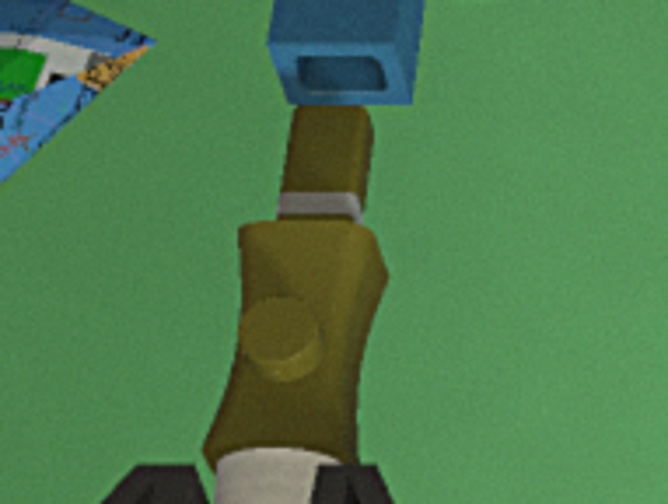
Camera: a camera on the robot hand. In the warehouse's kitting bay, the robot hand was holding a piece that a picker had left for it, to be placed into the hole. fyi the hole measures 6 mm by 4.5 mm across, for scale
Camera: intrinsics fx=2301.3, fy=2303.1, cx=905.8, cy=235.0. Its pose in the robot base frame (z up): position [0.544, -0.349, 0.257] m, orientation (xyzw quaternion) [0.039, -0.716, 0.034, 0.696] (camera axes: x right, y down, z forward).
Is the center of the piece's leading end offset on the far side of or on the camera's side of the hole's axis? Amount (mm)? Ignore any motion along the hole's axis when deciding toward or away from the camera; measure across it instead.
0.0 mm
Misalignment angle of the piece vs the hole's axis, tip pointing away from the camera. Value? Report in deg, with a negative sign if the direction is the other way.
-0.1
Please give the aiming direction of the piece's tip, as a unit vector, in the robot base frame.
[-0.44, -0.90, -0.03]
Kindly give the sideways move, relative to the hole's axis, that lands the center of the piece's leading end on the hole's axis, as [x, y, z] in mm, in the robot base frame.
[0.0, 0.0, 0.0]
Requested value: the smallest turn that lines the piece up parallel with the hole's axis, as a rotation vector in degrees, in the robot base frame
[0, 0, 0]
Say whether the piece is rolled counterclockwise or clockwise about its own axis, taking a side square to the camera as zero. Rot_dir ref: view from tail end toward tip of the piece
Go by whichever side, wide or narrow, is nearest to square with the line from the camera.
counterclockwise
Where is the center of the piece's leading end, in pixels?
(334, 119)
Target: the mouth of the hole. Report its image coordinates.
(340, 75)
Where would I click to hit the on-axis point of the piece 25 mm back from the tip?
(288, 437)
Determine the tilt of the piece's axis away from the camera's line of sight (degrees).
56.3°
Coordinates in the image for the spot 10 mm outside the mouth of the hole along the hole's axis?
(323, 193)
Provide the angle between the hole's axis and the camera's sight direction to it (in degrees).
55.2°
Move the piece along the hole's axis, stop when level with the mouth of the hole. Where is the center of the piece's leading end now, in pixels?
(341, 75)
